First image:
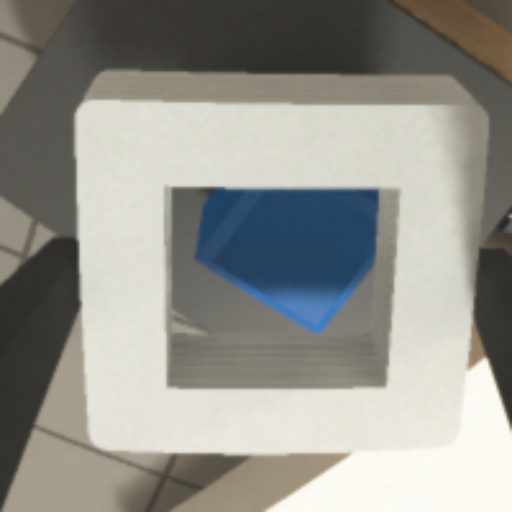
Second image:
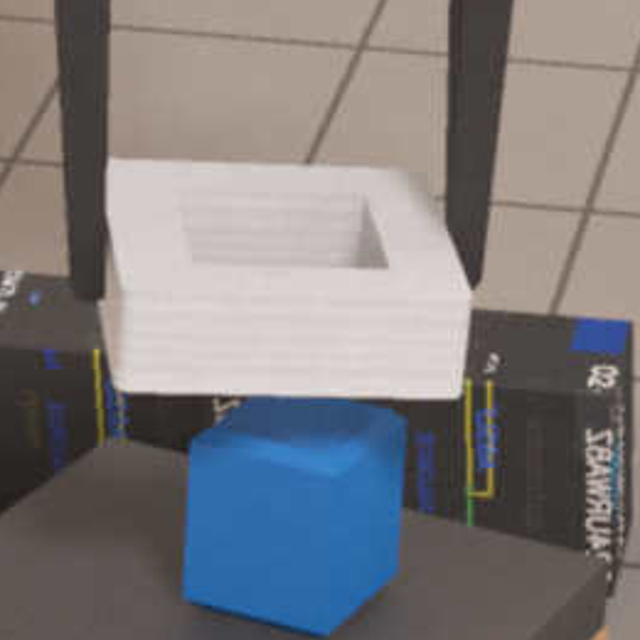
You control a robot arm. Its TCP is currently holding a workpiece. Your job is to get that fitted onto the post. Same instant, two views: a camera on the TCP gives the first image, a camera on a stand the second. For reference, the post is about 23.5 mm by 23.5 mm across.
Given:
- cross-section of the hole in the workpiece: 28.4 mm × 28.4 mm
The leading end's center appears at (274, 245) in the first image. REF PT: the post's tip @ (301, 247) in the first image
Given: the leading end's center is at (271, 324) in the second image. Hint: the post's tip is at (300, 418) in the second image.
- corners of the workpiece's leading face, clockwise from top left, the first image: (92, 68), (461, 74), (436, 390), (102, 391)
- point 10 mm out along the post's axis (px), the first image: (303, 273)
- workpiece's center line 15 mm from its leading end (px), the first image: (279, 292)
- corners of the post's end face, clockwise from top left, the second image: (209, 426), (271, 381), (389, 409), (331, 456)
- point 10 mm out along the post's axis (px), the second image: (304, 355)
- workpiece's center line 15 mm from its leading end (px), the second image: (280, 230)
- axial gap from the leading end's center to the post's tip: 12.5 mm
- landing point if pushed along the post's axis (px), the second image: (267, 403)
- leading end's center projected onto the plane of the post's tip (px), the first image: (273, 214)
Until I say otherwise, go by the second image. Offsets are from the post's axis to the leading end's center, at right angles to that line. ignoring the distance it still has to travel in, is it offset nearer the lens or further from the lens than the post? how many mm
further from the lens, 4.7 mm
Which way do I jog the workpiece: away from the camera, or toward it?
toward
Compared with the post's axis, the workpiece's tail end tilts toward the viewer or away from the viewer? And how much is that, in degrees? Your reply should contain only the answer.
toward, 1°
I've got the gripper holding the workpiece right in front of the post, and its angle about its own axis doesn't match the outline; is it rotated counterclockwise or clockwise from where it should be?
It's rotated 33° counterclockwise from where it should be.
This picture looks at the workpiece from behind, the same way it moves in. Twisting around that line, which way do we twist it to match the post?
Clockwise.
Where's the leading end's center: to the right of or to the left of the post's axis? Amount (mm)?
left, 5.0 mm
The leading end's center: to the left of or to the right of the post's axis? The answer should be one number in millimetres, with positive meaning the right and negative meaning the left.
-5.0
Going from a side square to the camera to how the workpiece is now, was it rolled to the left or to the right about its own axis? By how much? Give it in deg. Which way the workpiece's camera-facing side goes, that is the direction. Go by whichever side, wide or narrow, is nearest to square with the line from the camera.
right, 8°
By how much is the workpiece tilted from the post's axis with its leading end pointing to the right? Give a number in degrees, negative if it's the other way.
-2
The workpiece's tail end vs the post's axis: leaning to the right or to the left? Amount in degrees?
right, 2°
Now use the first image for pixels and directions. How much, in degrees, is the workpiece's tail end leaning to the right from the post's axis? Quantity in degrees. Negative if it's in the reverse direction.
2
